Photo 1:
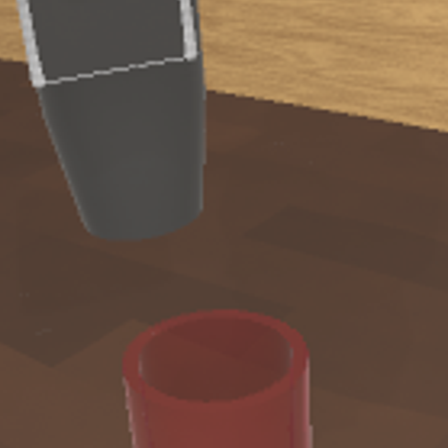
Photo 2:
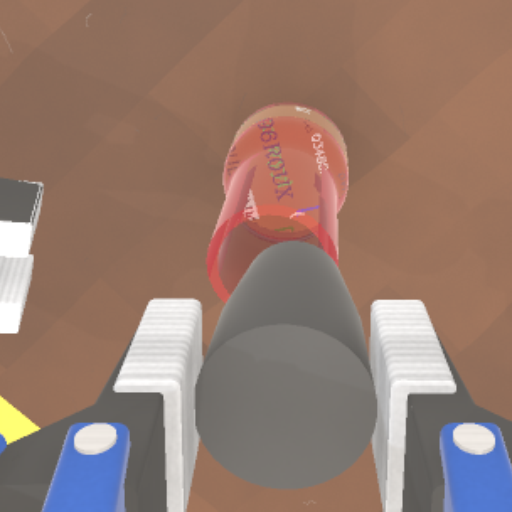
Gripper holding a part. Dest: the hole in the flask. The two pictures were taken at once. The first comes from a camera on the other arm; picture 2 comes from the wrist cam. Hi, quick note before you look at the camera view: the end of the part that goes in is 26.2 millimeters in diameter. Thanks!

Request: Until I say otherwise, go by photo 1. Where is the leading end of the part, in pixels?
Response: (143, 213)
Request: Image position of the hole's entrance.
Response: (215, 356)
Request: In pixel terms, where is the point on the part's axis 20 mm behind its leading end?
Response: (124, 99)
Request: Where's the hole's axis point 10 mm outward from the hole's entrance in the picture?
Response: (211, 307)
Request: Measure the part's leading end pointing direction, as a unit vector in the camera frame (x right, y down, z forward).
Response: [0.09, 0.89, 0.45]
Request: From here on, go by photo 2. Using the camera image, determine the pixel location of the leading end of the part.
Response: (294, 286)
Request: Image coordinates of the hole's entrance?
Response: (272, 265)
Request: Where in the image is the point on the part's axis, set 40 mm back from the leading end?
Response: (284, 407)
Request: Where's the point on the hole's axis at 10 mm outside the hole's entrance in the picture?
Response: (269, 286)
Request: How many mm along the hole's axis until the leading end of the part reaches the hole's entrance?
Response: 26 mm
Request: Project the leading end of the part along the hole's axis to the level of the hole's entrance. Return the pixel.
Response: (298, 231)
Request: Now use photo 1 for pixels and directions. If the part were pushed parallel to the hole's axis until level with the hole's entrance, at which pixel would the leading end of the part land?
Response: (157, 345)
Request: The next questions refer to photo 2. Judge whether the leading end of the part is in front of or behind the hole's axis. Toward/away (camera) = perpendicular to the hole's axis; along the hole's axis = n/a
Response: In front
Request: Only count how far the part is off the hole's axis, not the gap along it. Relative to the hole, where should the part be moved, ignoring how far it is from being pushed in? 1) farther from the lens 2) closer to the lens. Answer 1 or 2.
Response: 1
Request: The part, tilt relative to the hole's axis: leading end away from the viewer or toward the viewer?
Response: Away
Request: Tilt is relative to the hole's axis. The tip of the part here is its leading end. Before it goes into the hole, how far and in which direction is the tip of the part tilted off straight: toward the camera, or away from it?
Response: 4° away from the camera
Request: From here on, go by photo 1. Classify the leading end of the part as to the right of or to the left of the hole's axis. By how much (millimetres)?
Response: Left, 10 mm
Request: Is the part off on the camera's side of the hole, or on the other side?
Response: the other side
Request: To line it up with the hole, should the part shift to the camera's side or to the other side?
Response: the camera's side
